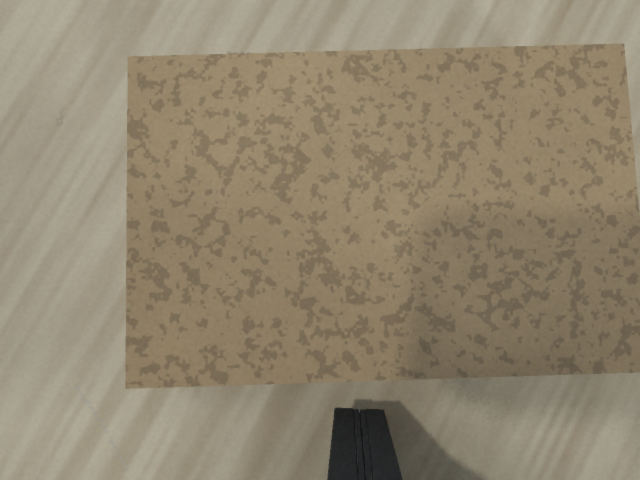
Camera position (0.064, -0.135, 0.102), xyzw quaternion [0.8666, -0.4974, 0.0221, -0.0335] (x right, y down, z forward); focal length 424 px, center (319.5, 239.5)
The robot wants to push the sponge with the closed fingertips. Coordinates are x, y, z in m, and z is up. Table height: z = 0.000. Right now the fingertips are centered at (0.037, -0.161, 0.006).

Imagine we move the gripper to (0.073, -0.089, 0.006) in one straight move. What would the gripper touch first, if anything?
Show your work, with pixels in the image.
Path of the gripper's tip: (356, 435) to (164, 138)
Height above the table: 0.006 m to 0.006 m
After 0.012 m, a finger hits the sponge at (305, 361).
Answer: The sponge

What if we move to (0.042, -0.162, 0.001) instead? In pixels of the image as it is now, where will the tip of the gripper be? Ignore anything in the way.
(370, 415)
